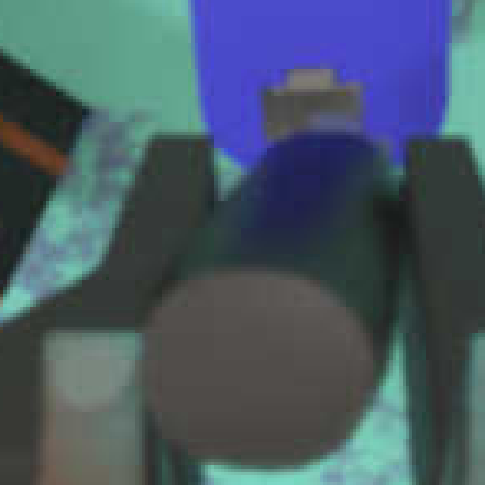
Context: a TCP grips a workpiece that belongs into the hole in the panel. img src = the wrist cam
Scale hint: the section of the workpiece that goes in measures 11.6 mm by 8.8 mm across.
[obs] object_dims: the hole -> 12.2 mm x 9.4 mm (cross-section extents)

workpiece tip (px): x=338, y=164
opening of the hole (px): x=312, y=112
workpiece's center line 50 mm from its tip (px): x=271, y=330
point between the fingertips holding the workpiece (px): x=309, y=201
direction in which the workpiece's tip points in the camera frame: [0.09, -0.15, 0.98]
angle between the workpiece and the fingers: 34°
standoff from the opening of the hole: 18.2 mm
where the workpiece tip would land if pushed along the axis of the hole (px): x=334, y=95
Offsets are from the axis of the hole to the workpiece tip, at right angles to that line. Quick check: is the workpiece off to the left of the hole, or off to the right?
It's off to the right.
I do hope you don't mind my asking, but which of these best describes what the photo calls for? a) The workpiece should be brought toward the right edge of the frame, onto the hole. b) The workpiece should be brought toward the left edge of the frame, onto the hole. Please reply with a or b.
b
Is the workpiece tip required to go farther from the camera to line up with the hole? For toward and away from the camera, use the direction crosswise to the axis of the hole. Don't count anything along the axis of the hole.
yes
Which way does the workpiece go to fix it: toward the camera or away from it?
Away from the camera, 2.3 mm.
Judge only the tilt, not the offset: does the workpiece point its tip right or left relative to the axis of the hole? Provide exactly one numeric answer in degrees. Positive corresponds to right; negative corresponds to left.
5
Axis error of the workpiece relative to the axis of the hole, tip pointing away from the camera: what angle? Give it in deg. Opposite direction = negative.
18
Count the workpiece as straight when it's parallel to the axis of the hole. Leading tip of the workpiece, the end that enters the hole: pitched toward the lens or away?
Away
